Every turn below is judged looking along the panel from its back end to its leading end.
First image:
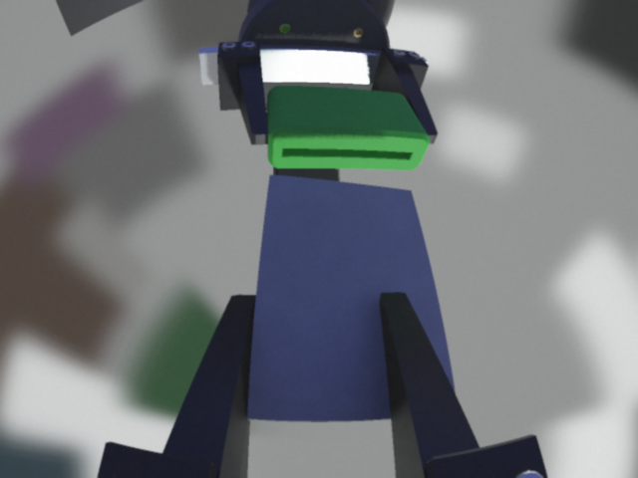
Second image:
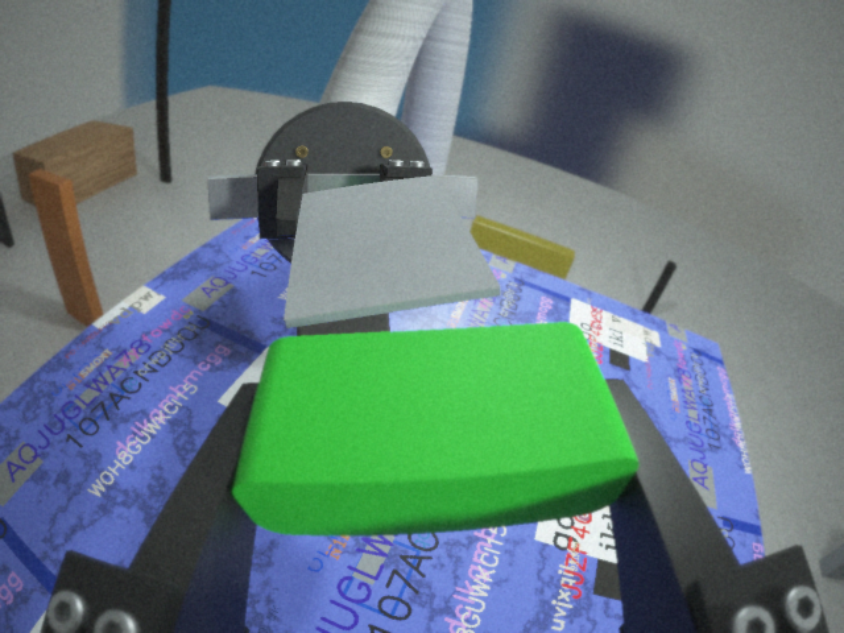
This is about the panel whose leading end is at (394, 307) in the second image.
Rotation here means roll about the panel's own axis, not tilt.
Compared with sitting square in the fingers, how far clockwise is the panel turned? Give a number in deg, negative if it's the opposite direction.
9

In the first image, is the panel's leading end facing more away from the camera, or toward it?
Away
